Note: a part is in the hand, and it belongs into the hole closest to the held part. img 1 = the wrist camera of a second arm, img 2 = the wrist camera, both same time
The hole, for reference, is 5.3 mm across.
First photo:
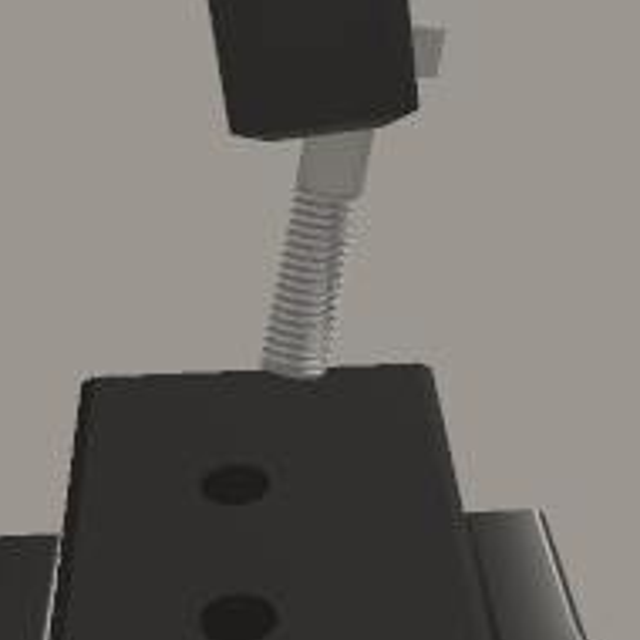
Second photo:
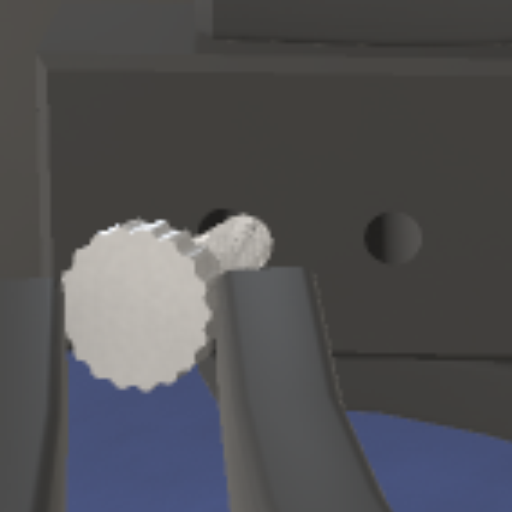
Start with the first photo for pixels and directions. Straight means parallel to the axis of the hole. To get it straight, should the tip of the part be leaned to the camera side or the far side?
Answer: Lean it 16° to the far side.
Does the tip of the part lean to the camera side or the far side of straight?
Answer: It leans to the camera side, by 16°.
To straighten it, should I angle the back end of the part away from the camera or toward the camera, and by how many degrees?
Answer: Toward the camera, 16 degrees
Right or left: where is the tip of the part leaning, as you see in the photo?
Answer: left
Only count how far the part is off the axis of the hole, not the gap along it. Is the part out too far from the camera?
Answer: No
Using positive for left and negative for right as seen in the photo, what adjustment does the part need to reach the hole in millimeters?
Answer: +4.5 mm
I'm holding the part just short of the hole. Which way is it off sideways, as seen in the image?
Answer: Right.
